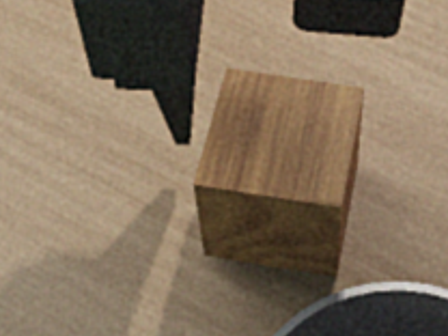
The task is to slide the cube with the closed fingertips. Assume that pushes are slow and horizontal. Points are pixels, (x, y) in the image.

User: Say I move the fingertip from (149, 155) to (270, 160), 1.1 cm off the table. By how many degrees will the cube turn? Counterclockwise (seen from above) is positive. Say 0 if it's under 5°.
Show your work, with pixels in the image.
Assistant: In the image, it goes mostly right.
The center of mass is at (282, 173). Projected to the push's height, it's at (282, 196).
The push's line passes above the center of mass.
Pushing right, above the center of mass, turns it clockwise.
Answer: -22
